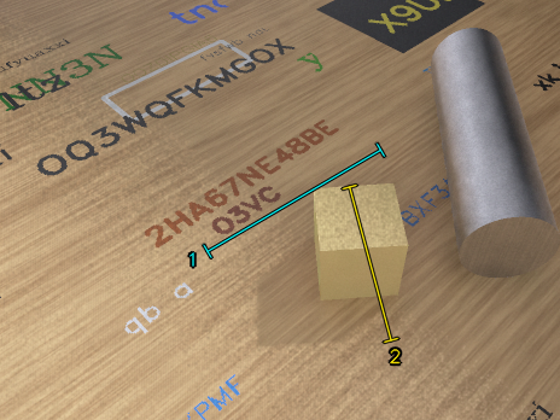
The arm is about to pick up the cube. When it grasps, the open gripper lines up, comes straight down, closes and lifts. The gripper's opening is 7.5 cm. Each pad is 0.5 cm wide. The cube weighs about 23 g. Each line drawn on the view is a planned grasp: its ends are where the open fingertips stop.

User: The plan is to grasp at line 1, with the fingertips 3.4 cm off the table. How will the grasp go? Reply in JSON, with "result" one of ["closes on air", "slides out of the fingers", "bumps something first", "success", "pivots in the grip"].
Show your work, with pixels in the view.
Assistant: Open fingertips: [207, 251] and [380, 150]
Way in: clear.
Between the pads: nothing. They close 0.5 cm short of it.
Answer: {"result": "closes on air"}
